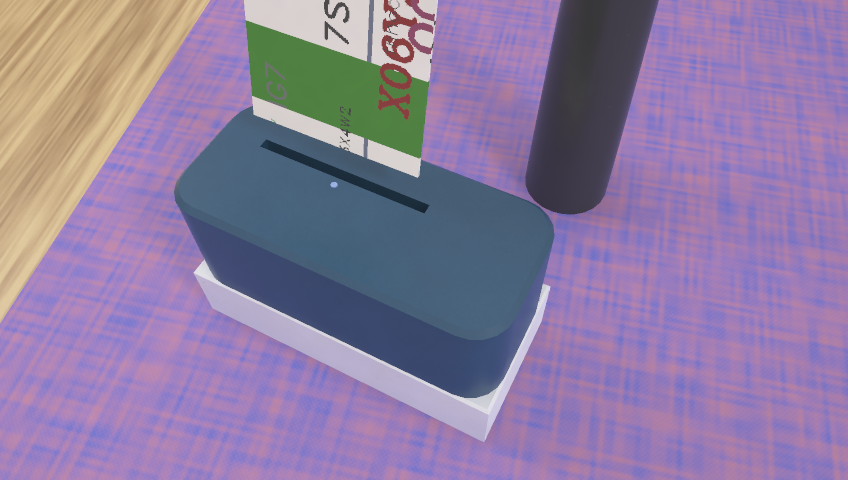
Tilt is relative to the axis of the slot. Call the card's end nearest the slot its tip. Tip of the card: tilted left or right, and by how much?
Left by 8°
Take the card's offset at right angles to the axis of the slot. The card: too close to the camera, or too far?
Too far
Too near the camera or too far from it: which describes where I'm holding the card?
Too far from it.
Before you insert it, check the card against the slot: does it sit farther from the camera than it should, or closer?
Farther
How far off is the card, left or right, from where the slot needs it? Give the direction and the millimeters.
1 mm left
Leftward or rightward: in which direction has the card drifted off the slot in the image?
Leftward
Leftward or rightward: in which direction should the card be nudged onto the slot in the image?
Rightward
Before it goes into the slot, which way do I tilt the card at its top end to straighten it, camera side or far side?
Camera side
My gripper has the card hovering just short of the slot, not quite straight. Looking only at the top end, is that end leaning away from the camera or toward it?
Away from the camera.
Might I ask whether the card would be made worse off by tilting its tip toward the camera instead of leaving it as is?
Yes
